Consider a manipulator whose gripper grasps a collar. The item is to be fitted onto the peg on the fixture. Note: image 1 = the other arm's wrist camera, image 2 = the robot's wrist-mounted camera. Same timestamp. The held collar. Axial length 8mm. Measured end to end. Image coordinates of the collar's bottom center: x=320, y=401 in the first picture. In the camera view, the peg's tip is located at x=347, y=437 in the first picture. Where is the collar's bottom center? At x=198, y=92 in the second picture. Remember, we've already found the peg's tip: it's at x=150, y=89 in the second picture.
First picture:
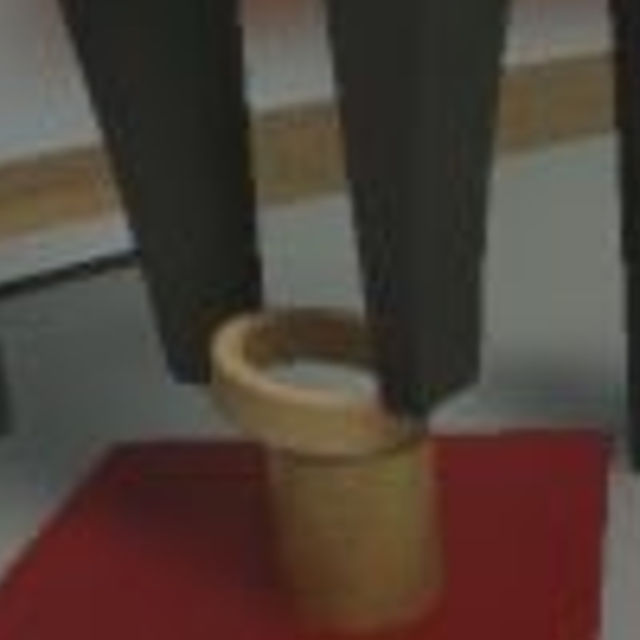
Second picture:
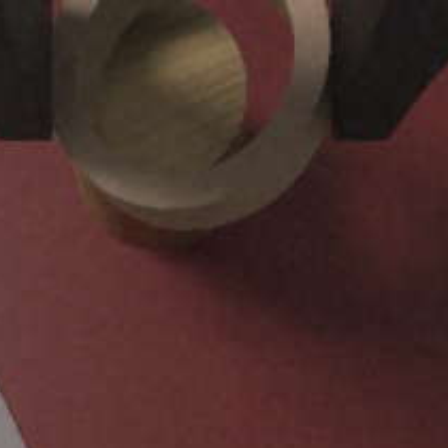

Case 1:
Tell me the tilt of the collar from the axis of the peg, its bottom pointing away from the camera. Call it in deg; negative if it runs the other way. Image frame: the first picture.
9
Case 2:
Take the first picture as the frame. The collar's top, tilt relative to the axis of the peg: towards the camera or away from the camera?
towards
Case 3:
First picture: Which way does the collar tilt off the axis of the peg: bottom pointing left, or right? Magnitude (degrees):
left, 11°
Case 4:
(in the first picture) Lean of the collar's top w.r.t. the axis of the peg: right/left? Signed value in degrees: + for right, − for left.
11
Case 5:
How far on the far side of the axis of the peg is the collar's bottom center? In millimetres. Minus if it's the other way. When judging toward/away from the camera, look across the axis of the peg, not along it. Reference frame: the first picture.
5.6
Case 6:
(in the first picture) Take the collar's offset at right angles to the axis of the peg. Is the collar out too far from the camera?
Yes
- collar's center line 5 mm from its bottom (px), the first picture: x=323, y=371
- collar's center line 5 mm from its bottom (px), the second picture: x=188, y=72
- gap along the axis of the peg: 4.2 mm
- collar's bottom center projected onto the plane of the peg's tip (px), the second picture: x=198, y=107
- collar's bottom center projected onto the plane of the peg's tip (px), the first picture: x=323, y=427
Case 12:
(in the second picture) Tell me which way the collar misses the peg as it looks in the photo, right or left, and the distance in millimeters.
Right, 6.0 millimeters
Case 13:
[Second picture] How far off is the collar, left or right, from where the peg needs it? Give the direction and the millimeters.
6.0 mm right
